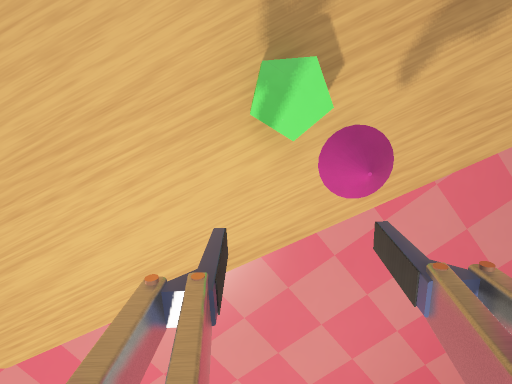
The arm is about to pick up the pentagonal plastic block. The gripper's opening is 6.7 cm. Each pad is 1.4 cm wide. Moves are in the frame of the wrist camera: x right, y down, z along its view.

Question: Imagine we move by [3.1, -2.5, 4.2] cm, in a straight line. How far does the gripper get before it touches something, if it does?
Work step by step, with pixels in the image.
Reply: Path of the gripper's tip: [300, 238] to [344, 186]
Height above the table: 11.6 cm to 6.9 cm
Nothing is in the way.
Answer: All the way

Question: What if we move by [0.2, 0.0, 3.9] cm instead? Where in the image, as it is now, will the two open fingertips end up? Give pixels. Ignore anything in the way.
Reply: [237, 231] and [355, 226]

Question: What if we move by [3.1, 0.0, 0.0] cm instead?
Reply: [295, 241] and [442, 235]

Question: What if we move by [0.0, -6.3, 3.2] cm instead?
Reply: [232, 118] and [354, 113]

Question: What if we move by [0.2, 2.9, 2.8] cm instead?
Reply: [235, 287] and [360, 282]
